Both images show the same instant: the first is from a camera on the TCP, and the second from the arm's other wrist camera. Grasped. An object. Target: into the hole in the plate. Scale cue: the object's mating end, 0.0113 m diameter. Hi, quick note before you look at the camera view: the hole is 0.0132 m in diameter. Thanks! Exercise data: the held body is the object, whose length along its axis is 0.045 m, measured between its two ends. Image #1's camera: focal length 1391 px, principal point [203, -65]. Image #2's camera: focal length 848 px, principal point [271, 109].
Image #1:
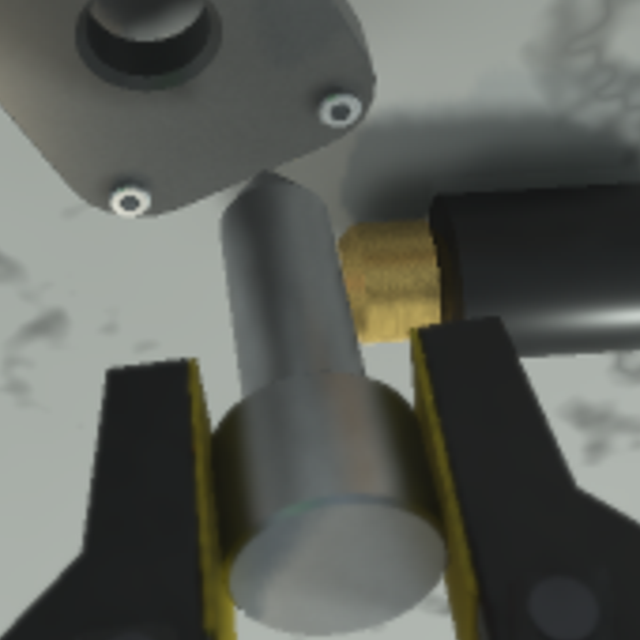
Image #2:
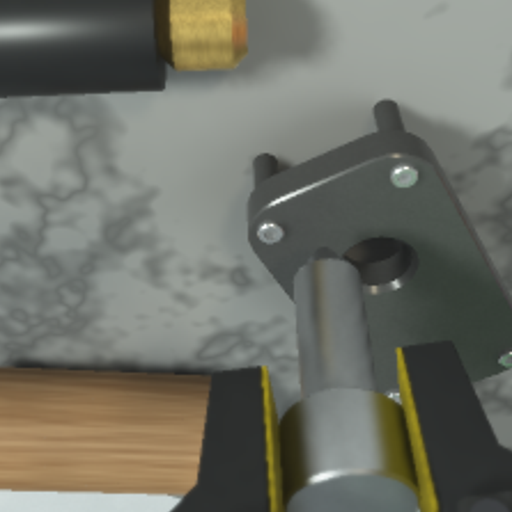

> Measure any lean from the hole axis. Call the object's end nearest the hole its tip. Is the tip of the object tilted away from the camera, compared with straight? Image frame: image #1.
Yes

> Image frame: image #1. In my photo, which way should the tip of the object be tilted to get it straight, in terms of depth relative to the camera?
Toward the camera

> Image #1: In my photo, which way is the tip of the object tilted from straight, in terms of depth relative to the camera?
Away from the camera

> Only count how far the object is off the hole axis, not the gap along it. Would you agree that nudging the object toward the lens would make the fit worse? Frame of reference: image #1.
No

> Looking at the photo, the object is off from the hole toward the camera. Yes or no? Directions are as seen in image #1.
No

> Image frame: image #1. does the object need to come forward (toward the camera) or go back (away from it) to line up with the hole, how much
forward, 14.1 mm

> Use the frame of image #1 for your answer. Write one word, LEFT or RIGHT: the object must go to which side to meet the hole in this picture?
LEFT

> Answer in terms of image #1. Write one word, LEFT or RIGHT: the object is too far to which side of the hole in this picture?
RIGHT

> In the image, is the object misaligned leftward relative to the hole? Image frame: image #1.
No
